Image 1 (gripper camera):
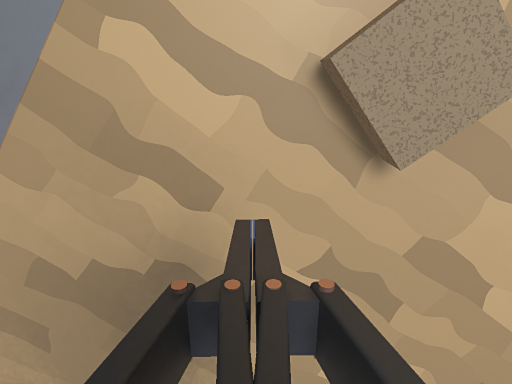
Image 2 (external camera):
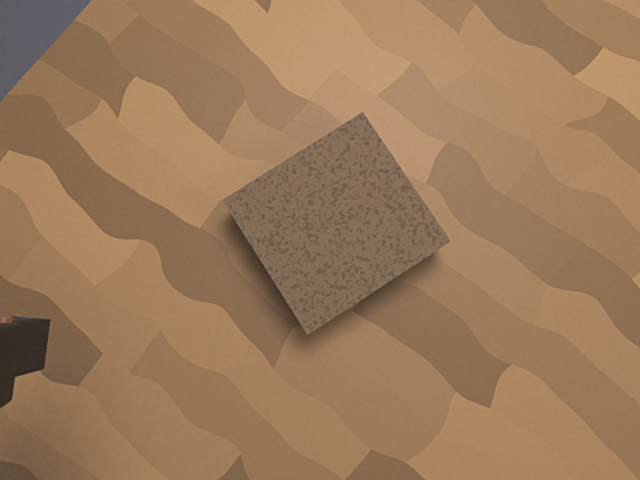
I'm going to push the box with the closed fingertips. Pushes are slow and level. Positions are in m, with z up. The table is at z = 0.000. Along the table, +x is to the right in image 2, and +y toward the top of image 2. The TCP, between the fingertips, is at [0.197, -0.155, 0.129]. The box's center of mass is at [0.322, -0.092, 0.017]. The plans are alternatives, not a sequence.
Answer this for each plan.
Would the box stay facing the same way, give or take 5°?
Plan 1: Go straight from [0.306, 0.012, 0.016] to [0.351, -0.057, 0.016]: No
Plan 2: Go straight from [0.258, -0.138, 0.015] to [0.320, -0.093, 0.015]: Yes
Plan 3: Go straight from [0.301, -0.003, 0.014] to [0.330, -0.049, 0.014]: No
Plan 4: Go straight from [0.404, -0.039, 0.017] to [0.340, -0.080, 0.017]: Yes
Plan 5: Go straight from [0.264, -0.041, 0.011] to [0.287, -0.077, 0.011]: No
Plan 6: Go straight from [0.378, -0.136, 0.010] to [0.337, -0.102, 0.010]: Yes
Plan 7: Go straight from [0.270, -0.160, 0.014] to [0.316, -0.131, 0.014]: No
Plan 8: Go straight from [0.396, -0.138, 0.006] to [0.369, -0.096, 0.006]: No
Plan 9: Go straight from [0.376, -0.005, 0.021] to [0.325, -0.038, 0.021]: No
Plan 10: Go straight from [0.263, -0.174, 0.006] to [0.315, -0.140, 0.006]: No
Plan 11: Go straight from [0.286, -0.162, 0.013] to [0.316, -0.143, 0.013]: No
